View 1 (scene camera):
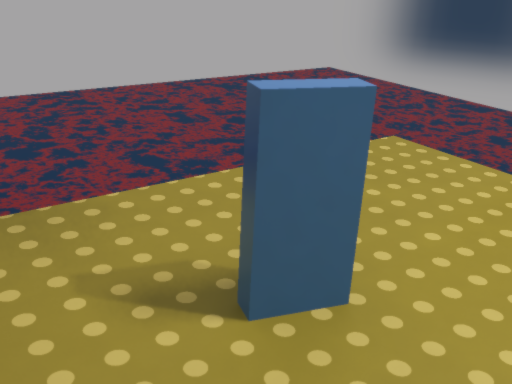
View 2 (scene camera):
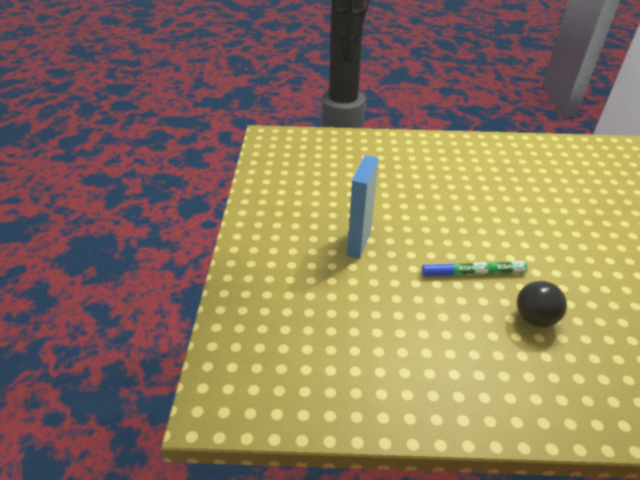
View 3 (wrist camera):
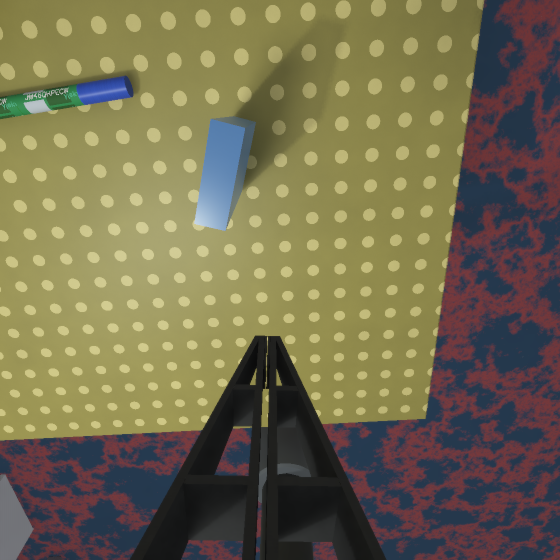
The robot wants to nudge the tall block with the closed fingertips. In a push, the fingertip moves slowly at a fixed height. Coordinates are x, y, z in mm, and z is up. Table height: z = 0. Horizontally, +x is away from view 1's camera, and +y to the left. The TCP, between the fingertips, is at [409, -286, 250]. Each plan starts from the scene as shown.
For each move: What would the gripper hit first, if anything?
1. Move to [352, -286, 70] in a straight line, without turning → The tall block
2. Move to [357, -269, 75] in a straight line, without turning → The tall block
